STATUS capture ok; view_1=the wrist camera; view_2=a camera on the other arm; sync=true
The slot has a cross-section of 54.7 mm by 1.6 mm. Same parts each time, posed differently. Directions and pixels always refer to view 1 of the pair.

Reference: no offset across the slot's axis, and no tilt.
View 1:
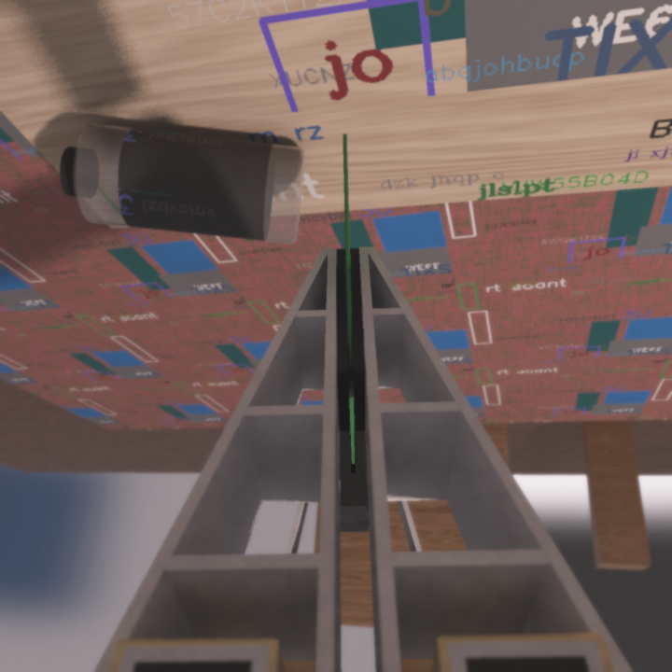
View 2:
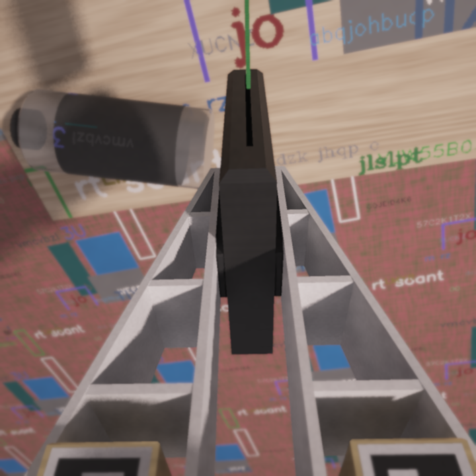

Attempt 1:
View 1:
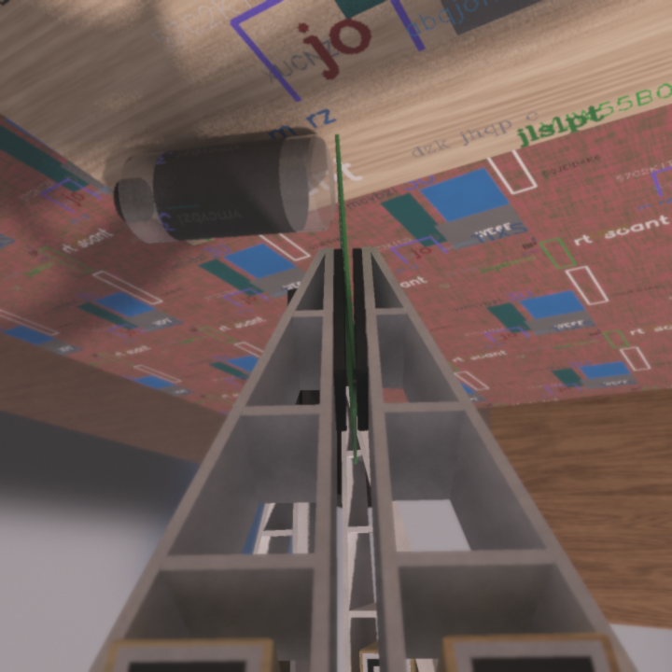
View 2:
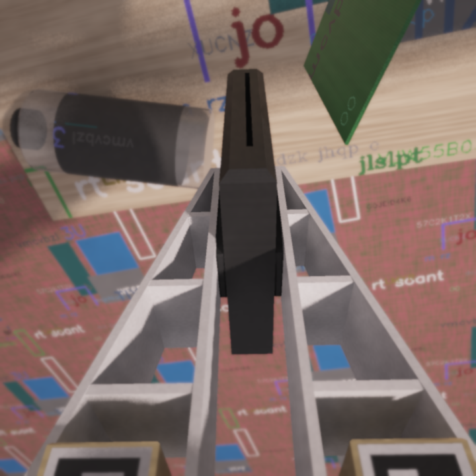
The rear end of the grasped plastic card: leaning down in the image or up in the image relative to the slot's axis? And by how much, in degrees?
1 degree up
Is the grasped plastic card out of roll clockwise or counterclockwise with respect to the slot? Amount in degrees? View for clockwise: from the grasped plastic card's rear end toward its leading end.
3 degrees counterclockwise
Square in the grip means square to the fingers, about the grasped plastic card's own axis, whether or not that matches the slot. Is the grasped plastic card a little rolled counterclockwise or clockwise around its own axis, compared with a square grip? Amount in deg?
3 degrees counterclockwise
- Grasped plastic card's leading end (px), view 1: (349, 381)

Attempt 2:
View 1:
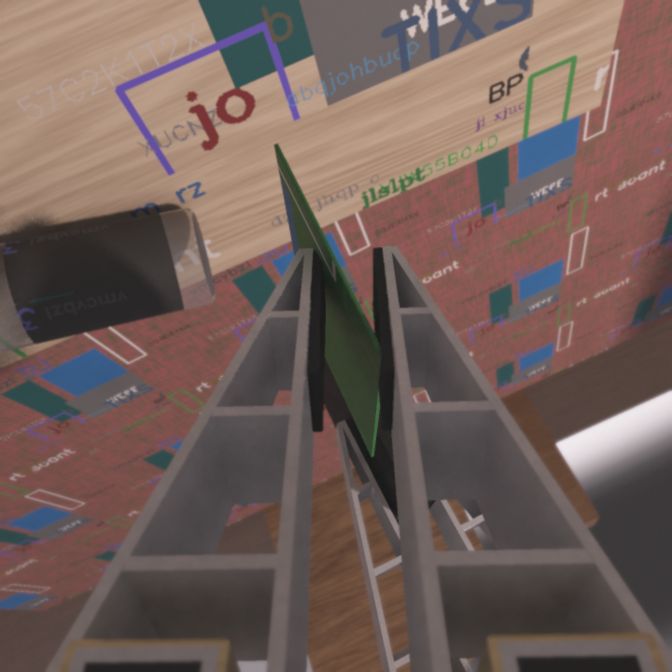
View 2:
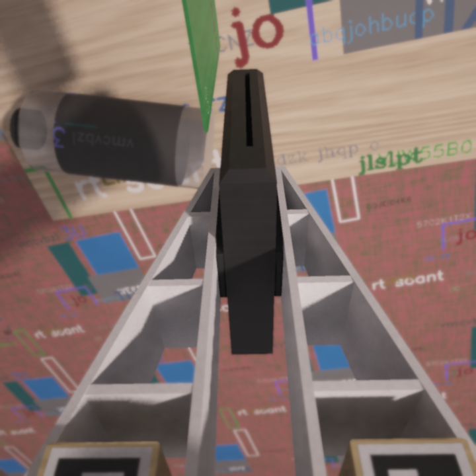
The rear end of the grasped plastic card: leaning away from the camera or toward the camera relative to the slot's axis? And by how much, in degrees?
7 degrees toward
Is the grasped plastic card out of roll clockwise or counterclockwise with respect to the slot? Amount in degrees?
2 degrees clockwise
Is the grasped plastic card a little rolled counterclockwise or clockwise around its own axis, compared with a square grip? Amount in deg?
23 degrees counterclockwise
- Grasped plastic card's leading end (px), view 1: (337, 382)

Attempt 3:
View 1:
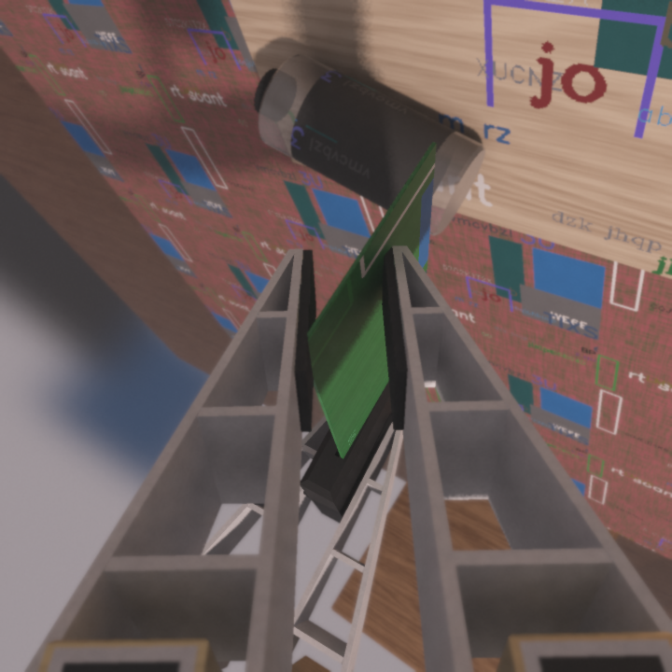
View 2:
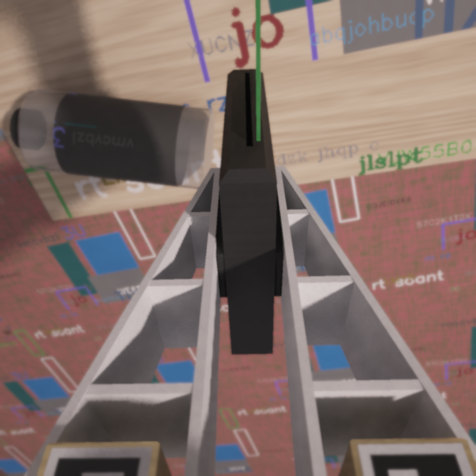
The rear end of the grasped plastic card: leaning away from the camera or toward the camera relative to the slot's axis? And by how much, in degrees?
0 degrees
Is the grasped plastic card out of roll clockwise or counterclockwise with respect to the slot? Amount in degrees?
2 degrees clockwise
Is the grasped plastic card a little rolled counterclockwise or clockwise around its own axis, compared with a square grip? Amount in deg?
31 degrees clockwise
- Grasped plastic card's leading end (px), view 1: (383, 386)

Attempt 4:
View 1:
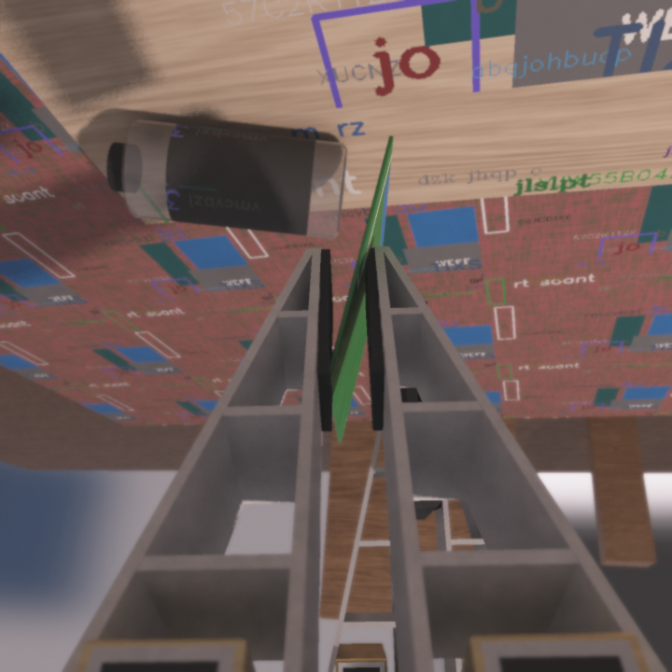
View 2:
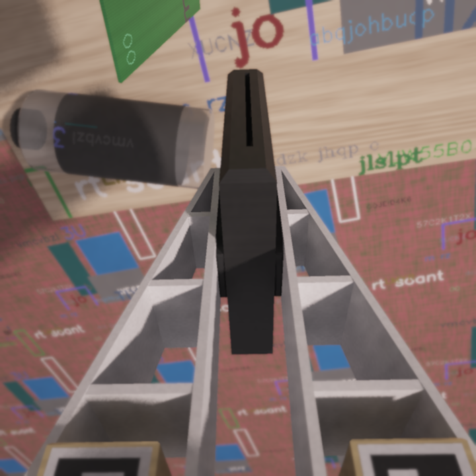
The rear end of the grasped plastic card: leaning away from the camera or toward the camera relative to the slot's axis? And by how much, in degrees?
5 degrees toward
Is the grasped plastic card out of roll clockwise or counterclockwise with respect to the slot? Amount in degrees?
15 degrees clockwise
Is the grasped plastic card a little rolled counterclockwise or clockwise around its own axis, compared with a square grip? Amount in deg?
15 degrees clockwise
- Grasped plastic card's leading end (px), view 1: (359, 363)
